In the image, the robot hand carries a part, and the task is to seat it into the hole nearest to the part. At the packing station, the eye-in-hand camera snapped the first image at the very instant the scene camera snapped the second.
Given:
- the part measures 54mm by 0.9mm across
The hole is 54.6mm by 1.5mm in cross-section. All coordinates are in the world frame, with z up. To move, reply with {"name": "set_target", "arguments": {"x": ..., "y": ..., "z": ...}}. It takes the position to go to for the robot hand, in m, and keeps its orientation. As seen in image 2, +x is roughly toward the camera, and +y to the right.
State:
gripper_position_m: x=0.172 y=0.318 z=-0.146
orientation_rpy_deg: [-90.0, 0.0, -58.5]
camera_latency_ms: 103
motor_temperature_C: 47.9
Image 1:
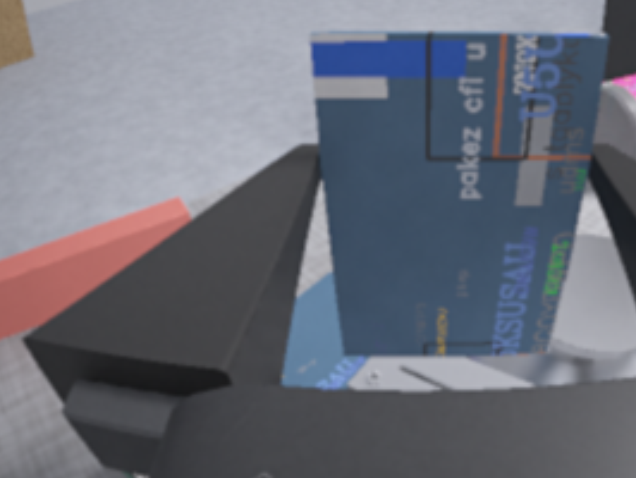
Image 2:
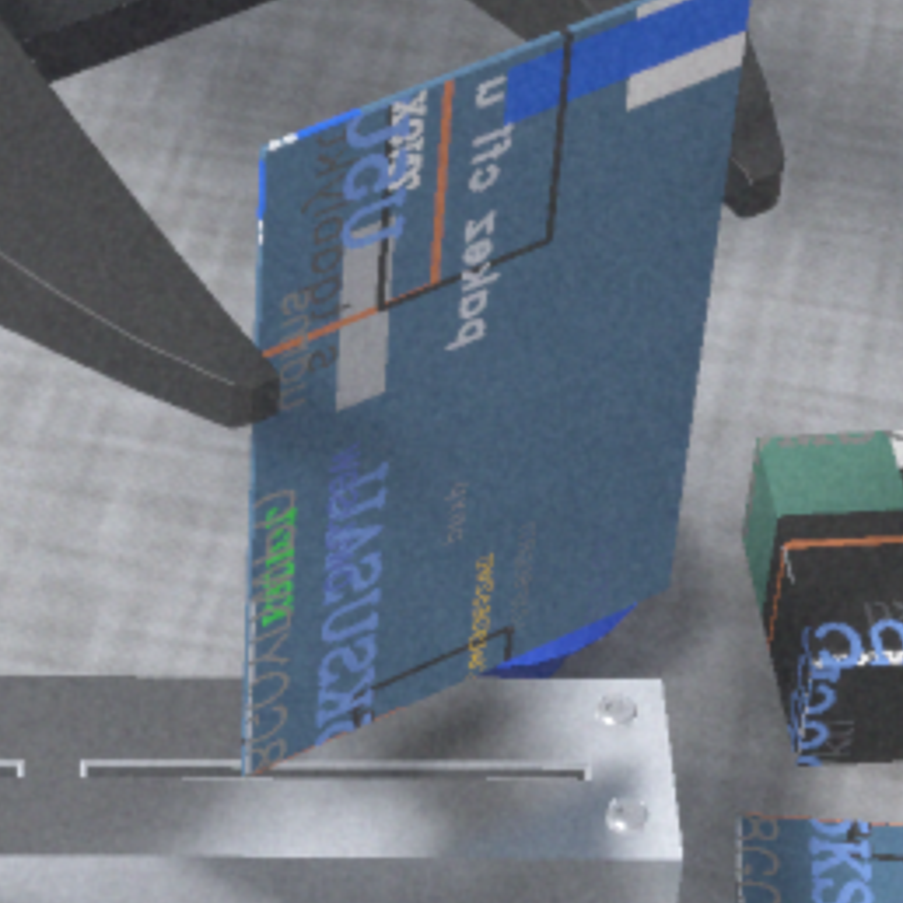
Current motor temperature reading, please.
47.9 C

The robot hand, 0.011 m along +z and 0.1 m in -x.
{"name": "set_target", "arguments": {"x": 0.072, "y": 0.318, "z": -0.135}}

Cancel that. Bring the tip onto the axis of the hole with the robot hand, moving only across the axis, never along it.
{"name": "set_target", "arguments": {"x": 0.172, "y": 0.305, "z": -0.146}}
